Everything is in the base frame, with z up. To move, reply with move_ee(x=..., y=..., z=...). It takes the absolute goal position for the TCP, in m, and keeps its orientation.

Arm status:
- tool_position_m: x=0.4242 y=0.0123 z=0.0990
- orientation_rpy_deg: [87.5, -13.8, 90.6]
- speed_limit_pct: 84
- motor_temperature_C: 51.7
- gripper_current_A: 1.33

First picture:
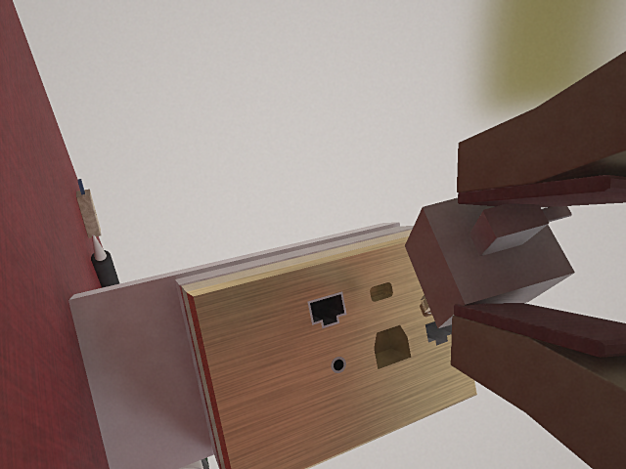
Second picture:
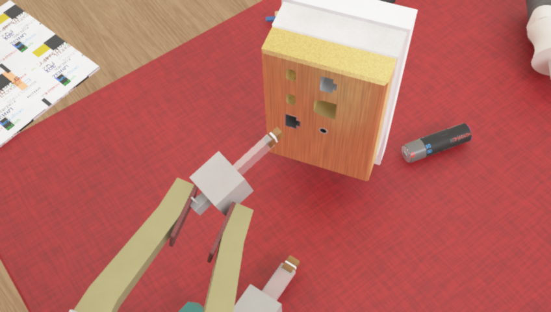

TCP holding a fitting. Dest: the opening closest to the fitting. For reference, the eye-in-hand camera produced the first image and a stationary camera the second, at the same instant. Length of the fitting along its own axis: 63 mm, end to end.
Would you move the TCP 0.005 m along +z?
move_ee(x=0.4242, y=0.0123, z=0.1040)
